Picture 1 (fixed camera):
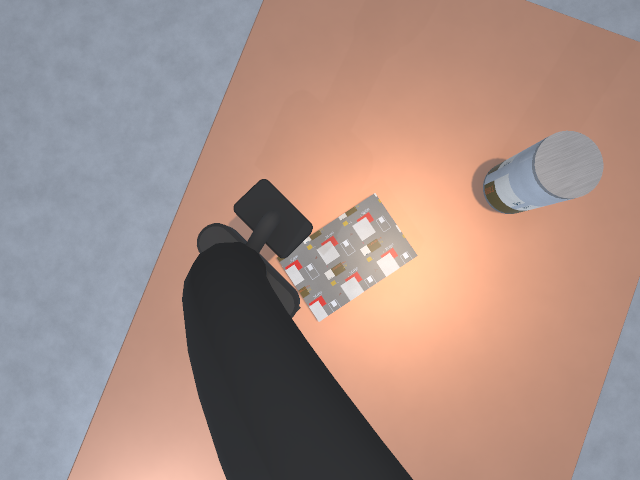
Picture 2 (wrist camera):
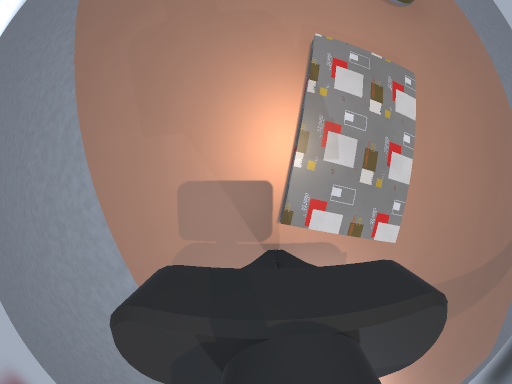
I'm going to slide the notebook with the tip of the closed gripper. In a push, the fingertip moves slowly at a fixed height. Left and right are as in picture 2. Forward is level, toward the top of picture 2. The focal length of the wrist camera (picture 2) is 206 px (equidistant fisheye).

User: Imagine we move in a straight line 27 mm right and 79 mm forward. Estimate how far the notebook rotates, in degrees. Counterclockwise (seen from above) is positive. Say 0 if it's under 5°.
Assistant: -15

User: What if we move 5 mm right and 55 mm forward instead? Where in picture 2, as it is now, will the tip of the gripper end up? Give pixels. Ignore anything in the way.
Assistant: (283, 178)
